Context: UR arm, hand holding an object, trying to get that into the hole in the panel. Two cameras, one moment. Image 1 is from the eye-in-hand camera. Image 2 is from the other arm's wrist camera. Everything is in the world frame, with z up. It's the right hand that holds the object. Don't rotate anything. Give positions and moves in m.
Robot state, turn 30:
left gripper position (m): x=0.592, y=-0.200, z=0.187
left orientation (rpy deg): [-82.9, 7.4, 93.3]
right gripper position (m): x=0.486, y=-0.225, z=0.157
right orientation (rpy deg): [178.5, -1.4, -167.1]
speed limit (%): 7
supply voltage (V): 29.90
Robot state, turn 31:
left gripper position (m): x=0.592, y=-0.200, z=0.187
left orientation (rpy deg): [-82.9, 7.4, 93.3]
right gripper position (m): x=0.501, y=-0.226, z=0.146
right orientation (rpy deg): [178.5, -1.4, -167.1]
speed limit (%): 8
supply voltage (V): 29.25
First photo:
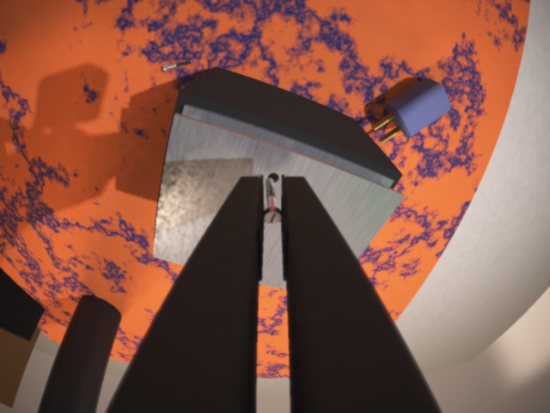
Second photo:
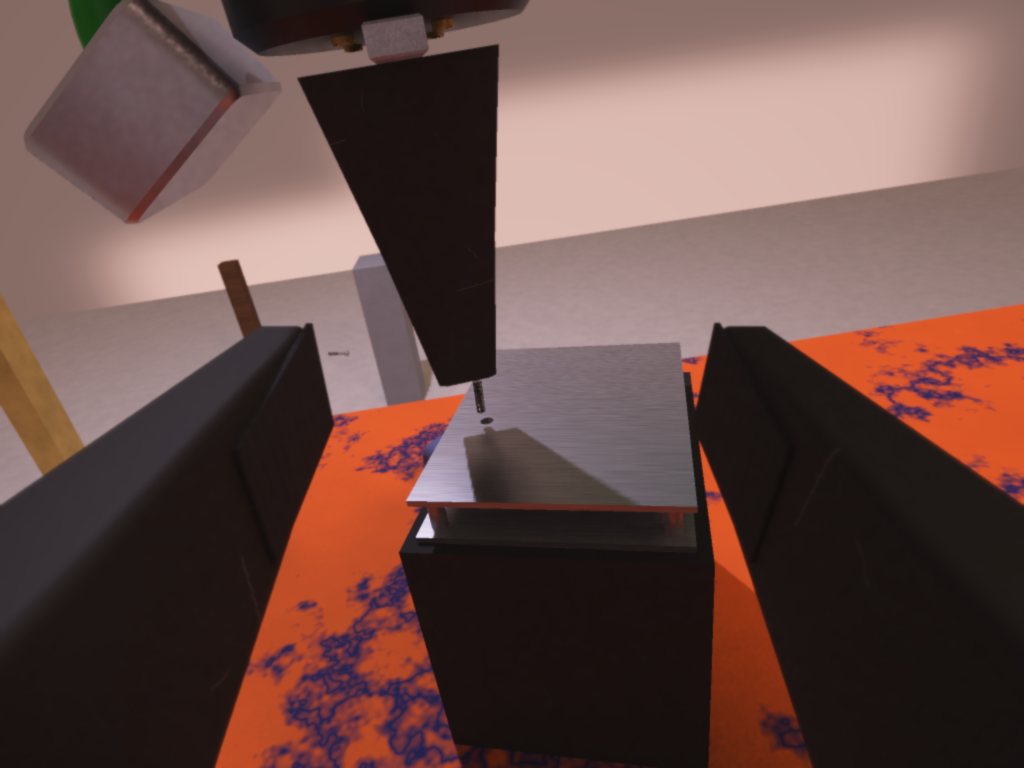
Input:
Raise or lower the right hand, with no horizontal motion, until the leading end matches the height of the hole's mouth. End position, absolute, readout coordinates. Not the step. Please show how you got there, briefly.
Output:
Now at x=0.501, y=-0.226, z=0.146
Move by x=0.000, y=0.000, z=-0.005
x: 0.501 + 0.000 = 0.501
y: -0.226 + 0.000 = -0.226
z: 0.146 - 0.005 = 0.141
Final answer: x=0.501, y=-0.226, z=0.141
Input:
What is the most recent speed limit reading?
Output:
8%
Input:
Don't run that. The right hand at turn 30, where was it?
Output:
x=0.486, y=-0.225, z=0.157
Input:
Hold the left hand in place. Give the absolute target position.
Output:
x=0.592, y=-0.200, z=0.187
